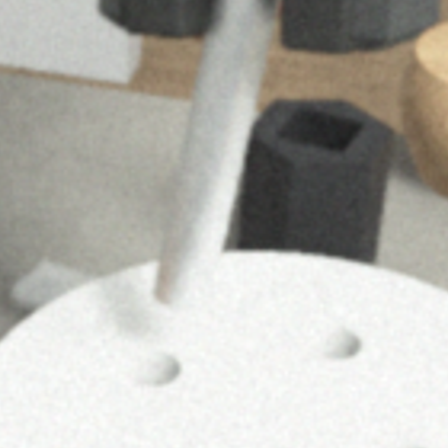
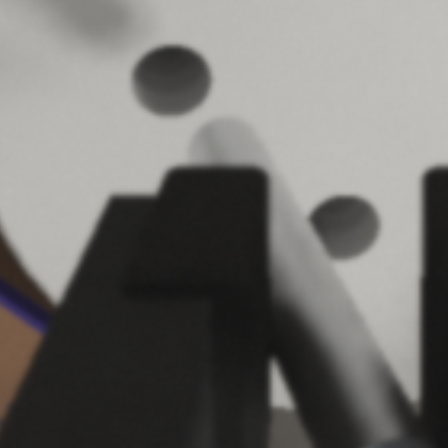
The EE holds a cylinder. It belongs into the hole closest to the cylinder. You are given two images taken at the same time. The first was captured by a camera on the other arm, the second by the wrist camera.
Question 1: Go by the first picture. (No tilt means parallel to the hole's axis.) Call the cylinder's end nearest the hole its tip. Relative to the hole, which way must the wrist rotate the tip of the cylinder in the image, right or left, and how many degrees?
Right, 8.8 degrees

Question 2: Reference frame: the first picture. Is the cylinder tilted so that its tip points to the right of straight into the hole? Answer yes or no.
no

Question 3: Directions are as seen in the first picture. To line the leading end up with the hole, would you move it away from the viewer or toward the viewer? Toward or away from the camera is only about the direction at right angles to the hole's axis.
Away

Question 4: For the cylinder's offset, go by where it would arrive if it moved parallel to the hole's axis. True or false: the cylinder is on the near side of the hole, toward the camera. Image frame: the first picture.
True

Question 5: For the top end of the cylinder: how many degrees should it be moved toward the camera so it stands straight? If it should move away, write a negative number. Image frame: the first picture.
+3.6°

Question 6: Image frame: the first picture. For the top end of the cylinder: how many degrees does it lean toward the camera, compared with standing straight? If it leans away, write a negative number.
-3.6°

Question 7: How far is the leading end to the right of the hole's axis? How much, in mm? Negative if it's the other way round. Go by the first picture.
3.1

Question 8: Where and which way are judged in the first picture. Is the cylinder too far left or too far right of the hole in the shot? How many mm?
Right, 3.1 mm
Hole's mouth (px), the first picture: (150, 368)
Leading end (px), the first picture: (180, 296)
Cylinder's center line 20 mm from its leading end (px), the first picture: (216, 132)
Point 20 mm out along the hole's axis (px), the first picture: (155, 222)
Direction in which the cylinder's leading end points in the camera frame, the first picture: [-0.21, 0.82, 0.53]
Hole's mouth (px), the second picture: (171, 81)
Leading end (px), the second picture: (225, 152)
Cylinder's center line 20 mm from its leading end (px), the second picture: (276, 254)
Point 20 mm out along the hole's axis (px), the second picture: (184, 196)
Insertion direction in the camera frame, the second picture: [-0.15, -0.38, 0.91]
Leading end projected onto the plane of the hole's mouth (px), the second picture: (214, 86)
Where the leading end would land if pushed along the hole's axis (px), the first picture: (176, 381)
